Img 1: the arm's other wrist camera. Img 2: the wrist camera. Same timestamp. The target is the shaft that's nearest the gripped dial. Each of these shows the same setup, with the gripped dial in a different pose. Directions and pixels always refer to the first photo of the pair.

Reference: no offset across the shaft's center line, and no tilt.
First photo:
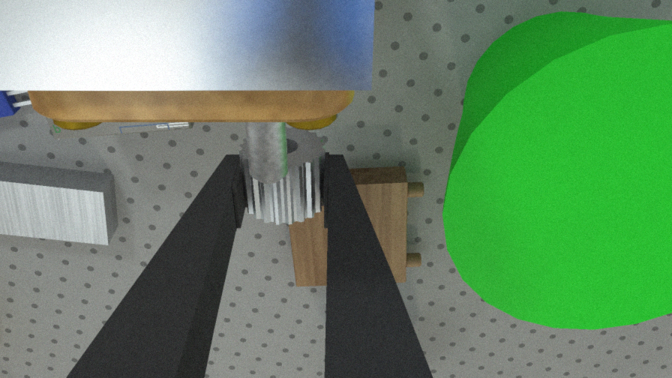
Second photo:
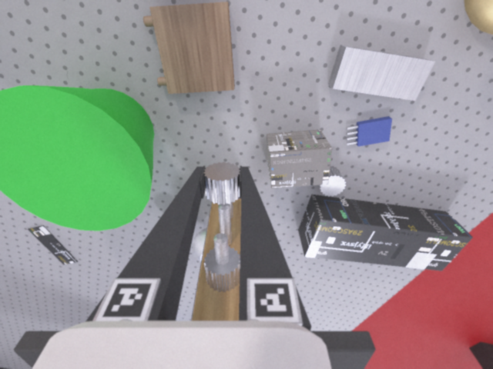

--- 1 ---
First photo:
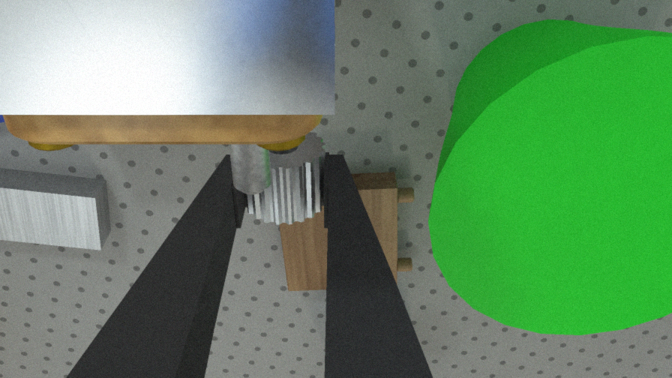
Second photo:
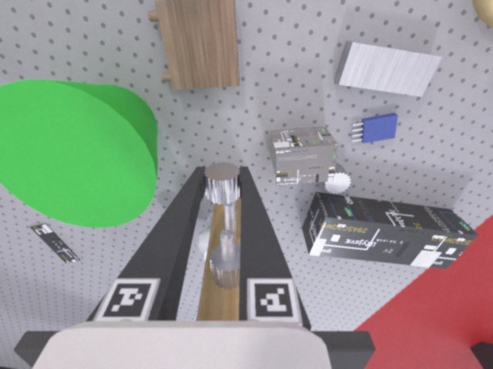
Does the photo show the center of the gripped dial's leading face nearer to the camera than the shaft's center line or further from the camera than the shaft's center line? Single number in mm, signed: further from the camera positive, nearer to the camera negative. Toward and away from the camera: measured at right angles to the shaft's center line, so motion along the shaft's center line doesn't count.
-1
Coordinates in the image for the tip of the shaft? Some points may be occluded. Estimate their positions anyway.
(266, 125)
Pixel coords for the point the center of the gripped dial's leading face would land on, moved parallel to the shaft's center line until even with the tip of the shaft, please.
(281, 125)
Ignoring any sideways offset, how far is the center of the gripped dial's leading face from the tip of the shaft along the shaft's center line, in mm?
7 mm

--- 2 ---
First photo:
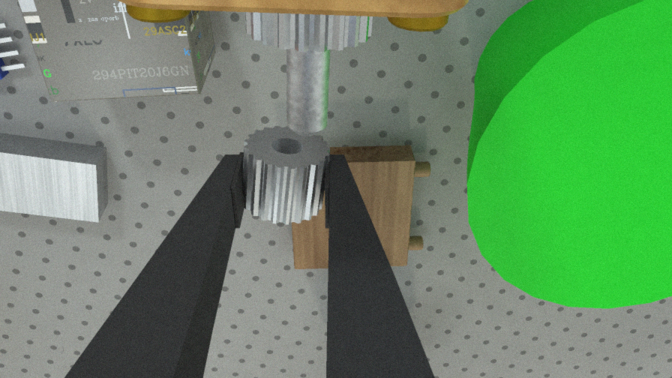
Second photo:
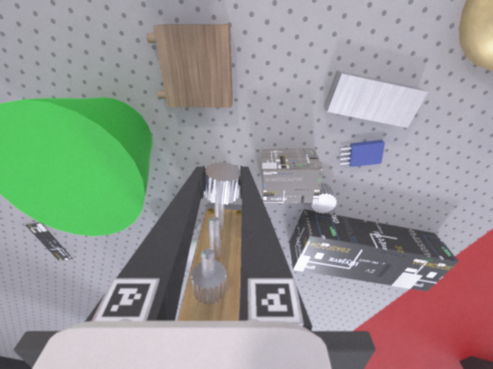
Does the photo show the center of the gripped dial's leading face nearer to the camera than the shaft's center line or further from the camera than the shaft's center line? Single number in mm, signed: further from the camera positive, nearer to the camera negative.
2
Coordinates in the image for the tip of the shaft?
(307, 73)
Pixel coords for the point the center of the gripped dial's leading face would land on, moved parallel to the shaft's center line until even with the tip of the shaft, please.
(287, 69)
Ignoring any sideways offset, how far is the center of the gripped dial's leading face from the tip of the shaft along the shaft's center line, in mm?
22 mm

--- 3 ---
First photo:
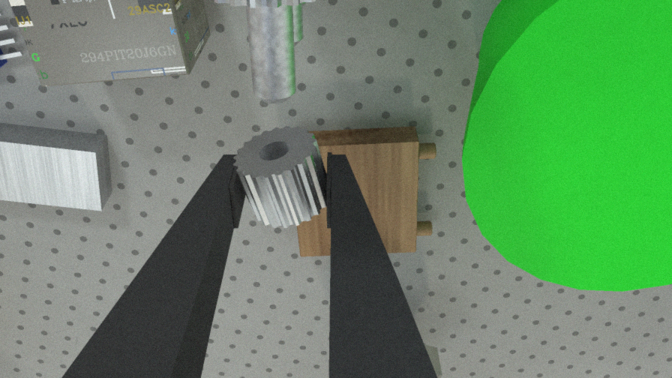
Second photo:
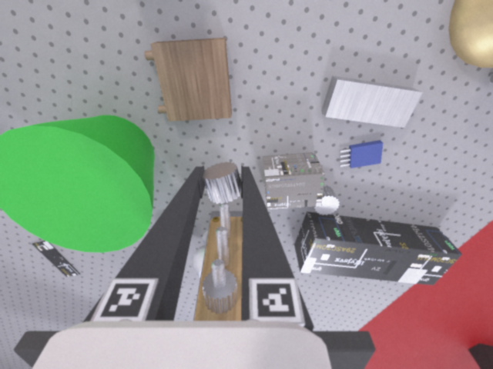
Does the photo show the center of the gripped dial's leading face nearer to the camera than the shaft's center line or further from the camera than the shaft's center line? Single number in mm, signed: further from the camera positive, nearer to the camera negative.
3
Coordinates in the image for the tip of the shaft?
(286, 43)
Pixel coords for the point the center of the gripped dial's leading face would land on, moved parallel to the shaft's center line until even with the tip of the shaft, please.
(267, 40)
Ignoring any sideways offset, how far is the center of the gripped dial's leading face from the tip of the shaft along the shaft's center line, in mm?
31 mm

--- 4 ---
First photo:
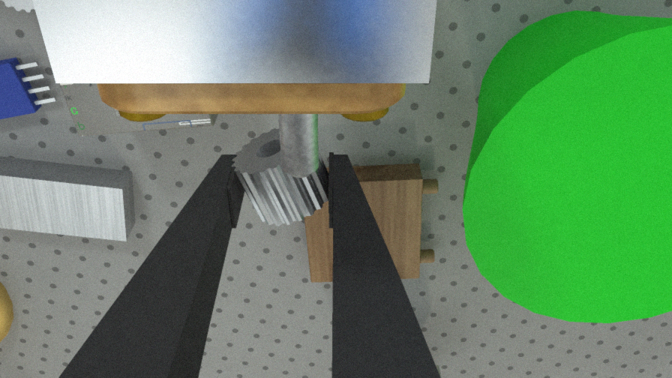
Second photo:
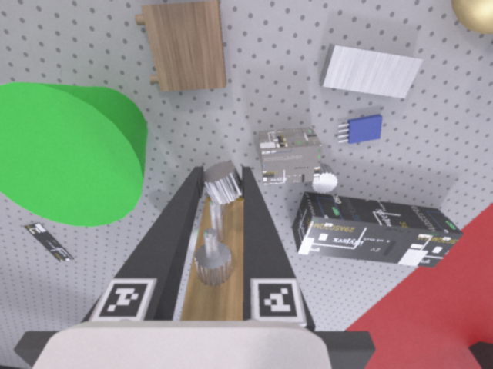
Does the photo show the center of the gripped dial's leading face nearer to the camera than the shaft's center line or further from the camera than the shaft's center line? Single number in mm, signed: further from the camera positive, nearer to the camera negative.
-3
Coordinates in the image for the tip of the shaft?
(306, 111)
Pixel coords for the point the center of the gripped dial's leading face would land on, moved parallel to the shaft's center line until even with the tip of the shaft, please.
(268, 117)
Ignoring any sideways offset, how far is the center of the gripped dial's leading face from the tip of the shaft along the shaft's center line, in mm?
9 mm
